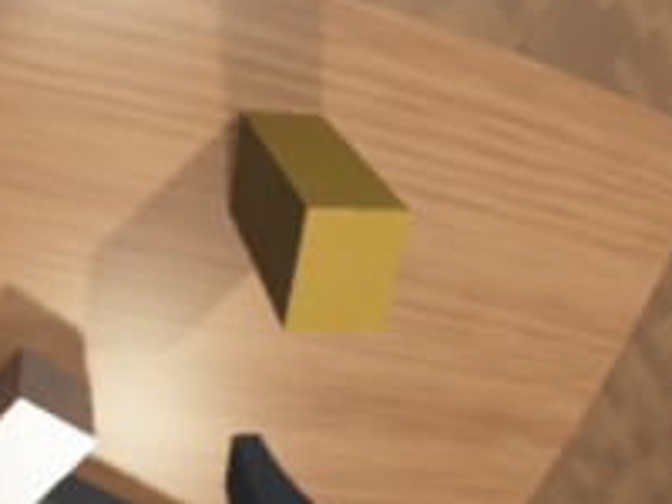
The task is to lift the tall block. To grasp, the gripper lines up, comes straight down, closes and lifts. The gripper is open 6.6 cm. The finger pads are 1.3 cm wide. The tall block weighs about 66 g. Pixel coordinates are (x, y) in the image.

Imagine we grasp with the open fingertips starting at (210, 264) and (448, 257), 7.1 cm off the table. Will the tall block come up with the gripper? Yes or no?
Yes
